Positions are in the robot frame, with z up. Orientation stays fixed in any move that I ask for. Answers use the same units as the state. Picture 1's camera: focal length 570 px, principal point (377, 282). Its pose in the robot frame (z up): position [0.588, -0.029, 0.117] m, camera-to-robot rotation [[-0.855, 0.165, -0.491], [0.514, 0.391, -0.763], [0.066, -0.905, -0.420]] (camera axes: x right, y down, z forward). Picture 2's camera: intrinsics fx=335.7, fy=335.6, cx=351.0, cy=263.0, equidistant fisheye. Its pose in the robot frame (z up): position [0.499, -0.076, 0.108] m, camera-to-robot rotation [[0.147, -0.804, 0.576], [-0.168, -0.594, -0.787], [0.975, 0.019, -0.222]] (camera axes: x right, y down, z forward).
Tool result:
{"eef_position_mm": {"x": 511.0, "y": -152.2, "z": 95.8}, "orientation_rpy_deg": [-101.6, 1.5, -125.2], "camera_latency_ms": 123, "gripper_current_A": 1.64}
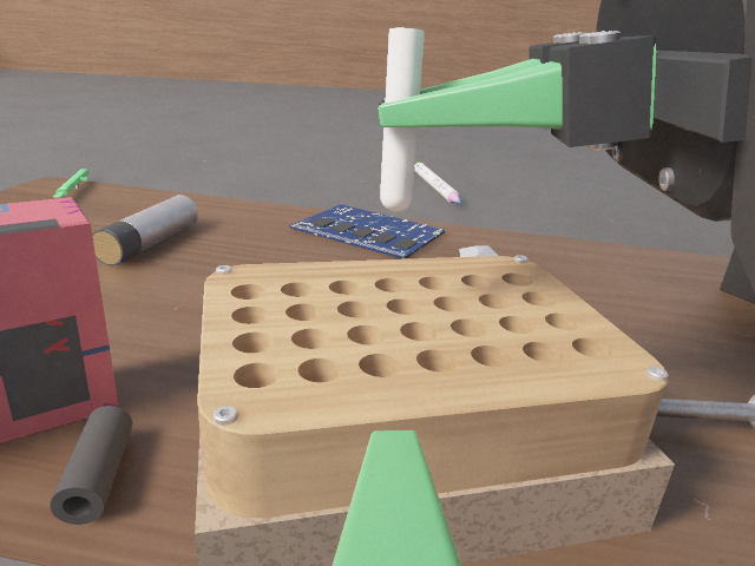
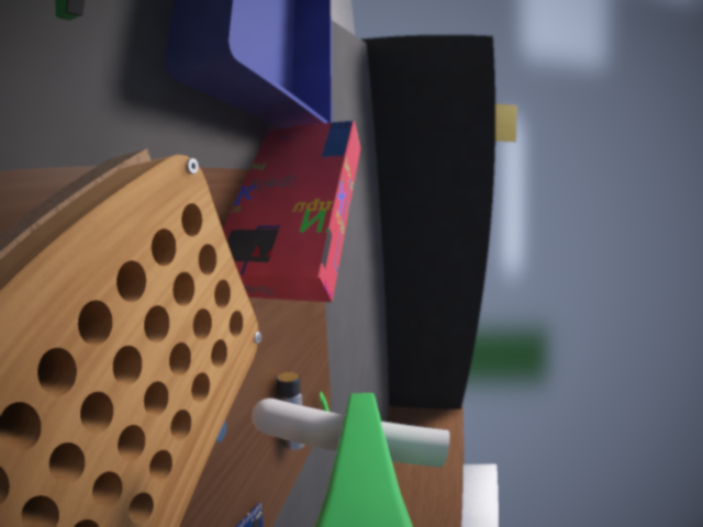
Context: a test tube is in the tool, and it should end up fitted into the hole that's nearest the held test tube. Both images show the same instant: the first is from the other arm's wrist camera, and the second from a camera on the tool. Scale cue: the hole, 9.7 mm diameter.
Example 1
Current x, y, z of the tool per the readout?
{"x": 511.0, "y": -152.2, "z": 95.8}

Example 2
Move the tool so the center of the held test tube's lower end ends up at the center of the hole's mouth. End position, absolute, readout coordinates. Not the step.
{"x": 507.3, "y": -149.5, "z": 68.5}

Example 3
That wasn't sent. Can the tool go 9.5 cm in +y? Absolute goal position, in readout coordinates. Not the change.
{"x": 511.0, "y": -57.2, "z": 95.8}
